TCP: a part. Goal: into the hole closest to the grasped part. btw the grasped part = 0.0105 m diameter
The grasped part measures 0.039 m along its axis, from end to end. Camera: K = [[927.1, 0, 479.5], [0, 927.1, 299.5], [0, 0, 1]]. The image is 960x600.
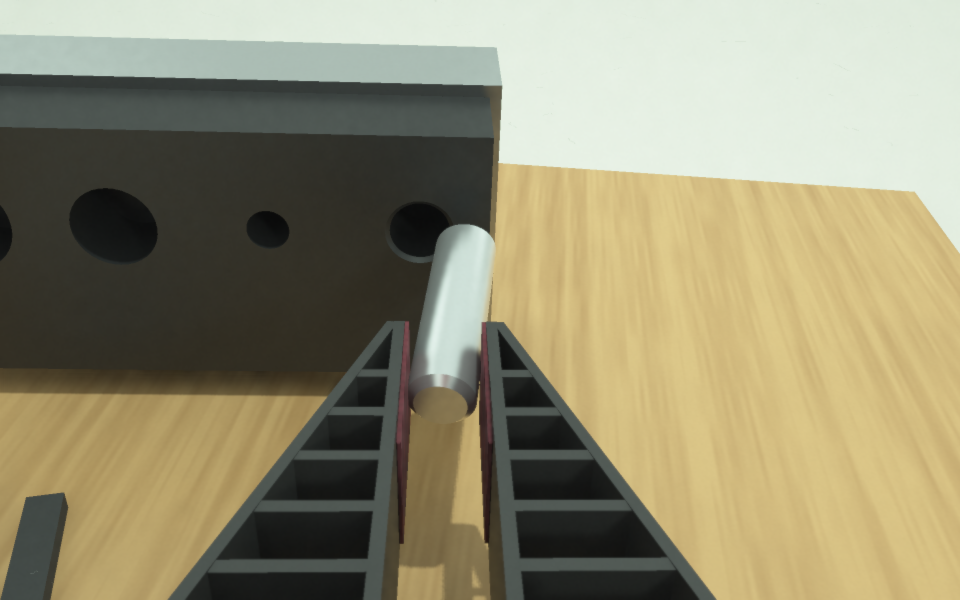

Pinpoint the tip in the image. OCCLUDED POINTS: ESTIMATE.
(466, 244)
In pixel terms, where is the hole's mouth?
(419, 232)
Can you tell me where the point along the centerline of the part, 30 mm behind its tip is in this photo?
(447, 363)
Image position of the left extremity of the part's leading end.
(444, 242)
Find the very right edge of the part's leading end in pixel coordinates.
(489, 245)
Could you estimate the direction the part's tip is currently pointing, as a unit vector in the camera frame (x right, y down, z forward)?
[0.09, -0.65, 0.75]
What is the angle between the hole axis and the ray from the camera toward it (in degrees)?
28°
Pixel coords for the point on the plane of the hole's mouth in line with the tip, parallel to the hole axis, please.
(466, 226)
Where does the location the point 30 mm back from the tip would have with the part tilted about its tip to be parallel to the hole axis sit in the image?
(470, 339)
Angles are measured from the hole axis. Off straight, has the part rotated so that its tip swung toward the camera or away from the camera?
Toward the camera
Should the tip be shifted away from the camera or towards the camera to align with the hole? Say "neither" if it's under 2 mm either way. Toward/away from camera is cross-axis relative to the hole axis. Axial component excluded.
neither
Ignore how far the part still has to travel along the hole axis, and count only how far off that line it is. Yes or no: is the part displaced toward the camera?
Yes
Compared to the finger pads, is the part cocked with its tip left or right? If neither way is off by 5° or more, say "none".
right
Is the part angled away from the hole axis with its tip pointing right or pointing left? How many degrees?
right, 6°
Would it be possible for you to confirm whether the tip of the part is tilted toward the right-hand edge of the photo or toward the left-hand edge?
It is tilted toward the right-hand edge.
